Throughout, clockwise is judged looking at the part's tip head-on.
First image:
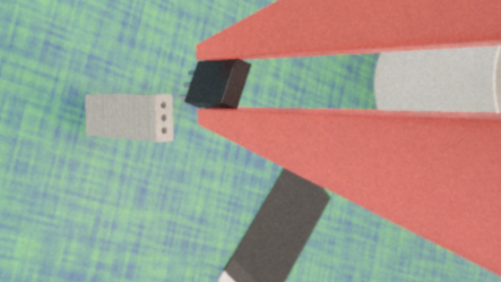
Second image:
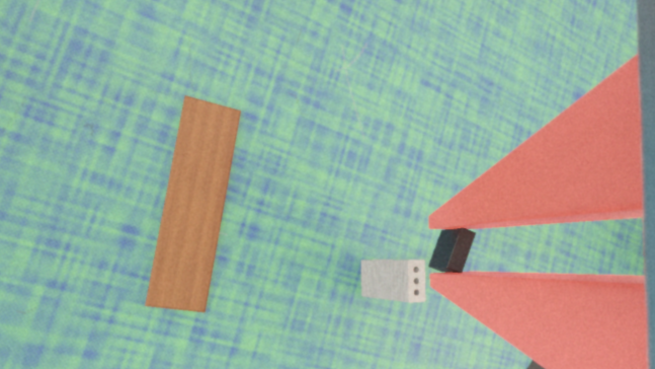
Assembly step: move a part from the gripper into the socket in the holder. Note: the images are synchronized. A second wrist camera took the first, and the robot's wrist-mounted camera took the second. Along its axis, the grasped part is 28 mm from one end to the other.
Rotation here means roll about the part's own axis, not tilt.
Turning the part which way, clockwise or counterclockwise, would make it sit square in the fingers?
clockwise
